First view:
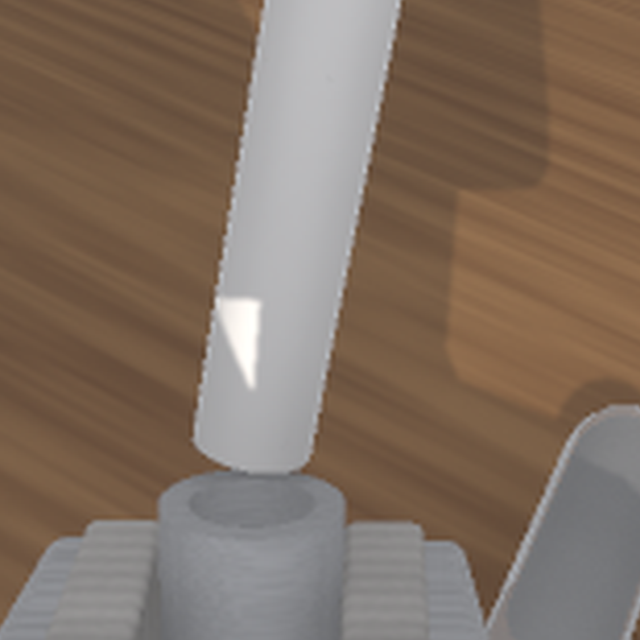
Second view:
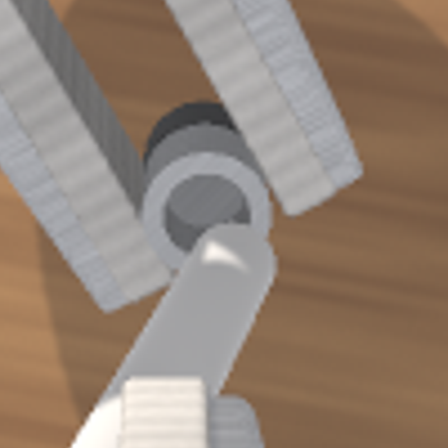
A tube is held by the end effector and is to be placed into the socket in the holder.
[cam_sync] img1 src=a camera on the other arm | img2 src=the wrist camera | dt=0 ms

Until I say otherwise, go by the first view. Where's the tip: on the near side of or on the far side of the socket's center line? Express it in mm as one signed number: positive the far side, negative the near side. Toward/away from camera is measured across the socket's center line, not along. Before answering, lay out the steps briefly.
The first view: tip at (251, 444), socket at (252, 502)
The second view: tip at (233, 263), socket at (206, 216)
Let g be the gap along the axis, d the offset away from the first view's camera, and s the offset to the right in the first view
s ≈ 0.0 mm
In the first view it looks 4.2 mm out along the axis: 0.92 g + 0.38 d = 4.2
In the second view it looks 5.0 mm out along the axis: 0.28 g + 0.84 d + 0.46 s = 5.0
Solving: g = 2.4 mm, d = 5.1 mm
Answer: 5.1
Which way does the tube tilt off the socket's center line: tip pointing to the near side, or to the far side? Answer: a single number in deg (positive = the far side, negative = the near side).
6
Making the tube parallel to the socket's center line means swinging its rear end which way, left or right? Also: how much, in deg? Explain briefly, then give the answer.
Tip at (251, 444)
30 mm back along its center line: (325, 40)
If it were straight, that would be at (249, 23)
The difference has a component of 74.8 px right
At about 15.16 px/mm, that's 74.8 / 15.16 = 4.9 mm
Its rear end leans asin(4.9 / 30) = 9° that way, so its tip points left
Answer: Left, 9 degrees
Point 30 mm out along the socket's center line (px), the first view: (250, 74)
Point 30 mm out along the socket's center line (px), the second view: (212, 311)
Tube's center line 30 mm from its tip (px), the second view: (178, 364)
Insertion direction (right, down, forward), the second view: [-0.03, -0.36, 0.93]
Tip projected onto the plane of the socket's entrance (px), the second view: (233, 256)
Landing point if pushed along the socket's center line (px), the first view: (251, 476)
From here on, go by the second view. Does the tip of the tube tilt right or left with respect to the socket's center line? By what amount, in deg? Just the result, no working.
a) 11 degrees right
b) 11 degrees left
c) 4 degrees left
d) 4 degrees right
a
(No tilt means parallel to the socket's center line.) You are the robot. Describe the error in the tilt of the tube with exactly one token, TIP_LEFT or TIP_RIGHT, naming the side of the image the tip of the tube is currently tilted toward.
TIP_RIGHT
